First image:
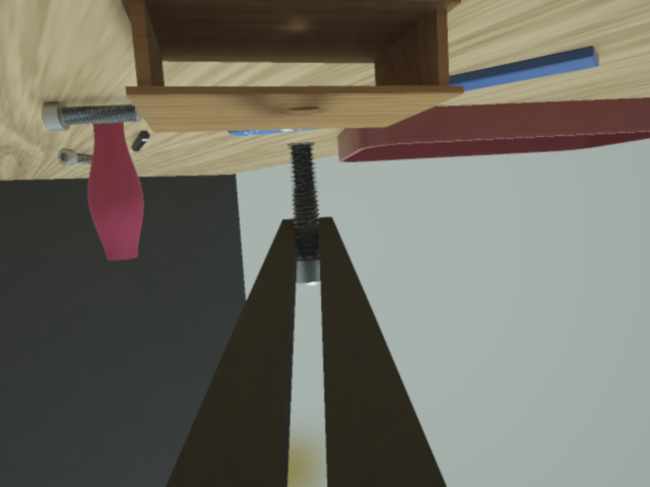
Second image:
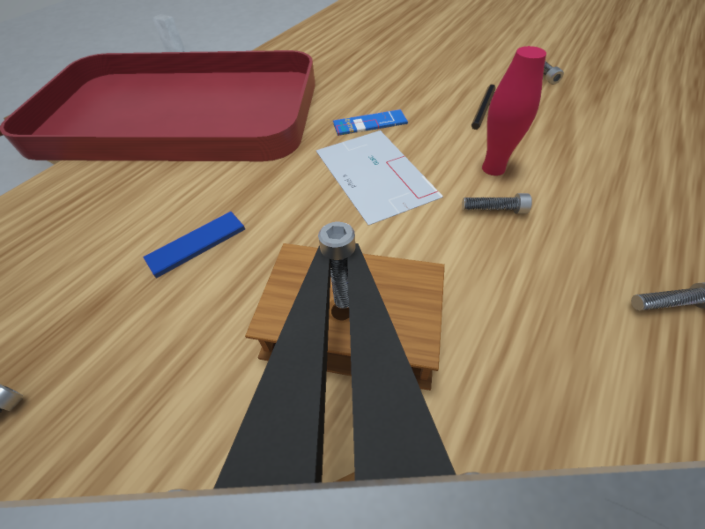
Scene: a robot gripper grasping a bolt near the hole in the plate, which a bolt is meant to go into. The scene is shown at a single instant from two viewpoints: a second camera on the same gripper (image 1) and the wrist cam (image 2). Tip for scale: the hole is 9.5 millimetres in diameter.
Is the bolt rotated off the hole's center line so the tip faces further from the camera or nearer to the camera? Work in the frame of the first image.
nearer

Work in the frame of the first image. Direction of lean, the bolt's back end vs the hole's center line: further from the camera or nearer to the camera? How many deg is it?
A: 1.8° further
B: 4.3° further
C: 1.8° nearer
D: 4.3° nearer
B

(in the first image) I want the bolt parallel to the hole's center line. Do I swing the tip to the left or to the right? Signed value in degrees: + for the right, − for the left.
0.4

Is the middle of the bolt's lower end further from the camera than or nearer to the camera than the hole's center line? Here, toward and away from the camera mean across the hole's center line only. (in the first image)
nearer

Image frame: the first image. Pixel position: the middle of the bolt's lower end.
(301, 143)

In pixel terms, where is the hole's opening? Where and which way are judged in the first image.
(304, 111)

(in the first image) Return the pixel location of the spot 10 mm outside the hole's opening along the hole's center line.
(306, 148)

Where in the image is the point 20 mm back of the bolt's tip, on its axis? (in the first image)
(306, 215)

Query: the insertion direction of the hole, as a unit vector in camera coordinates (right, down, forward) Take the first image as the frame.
[-0.06, -0.99, -0.10]

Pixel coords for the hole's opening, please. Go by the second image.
(341, 309)

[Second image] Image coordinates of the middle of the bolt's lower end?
(343, 301)

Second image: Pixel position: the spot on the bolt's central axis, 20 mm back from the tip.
(340, 269)

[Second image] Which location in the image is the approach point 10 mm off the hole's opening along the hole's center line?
(340, 297)

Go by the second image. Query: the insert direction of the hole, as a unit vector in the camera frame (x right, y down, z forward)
[0.04, 0.61, 0.79]

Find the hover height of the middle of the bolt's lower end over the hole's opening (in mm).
8.7

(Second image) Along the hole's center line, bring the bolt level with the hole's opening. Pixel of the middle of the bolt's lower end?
(344, 311)

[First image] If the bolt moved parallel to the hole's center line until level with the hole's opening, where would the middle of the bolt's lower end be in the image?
(298, 110)
